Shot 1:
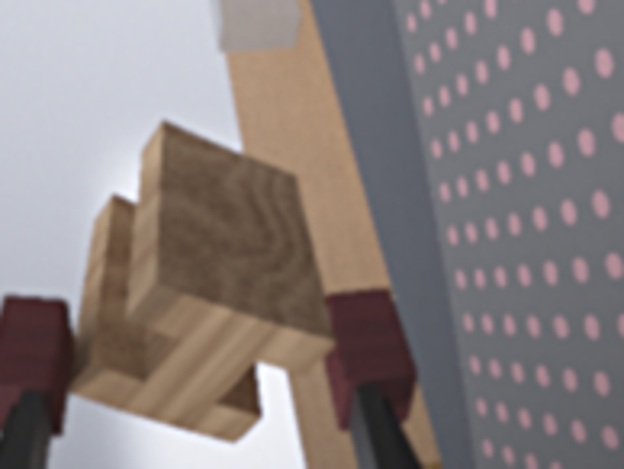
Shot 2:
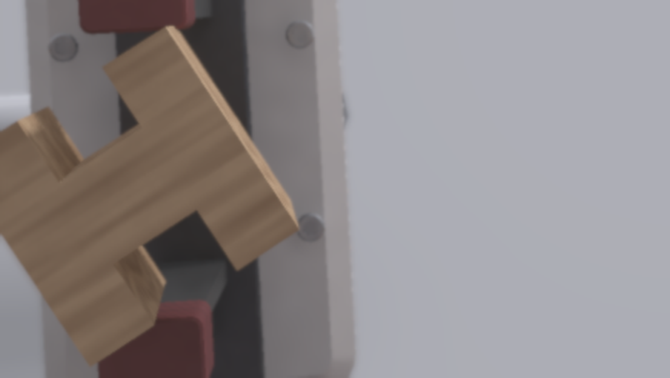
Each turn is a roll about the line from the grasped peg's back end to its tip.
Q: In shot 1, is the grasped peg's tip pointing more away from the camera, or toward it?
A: away
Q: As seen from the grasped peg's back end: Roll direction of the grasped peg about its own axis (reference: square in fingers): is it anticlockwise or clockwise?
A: clockwise
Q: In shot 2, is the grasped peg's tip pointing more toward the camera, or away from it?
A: toward
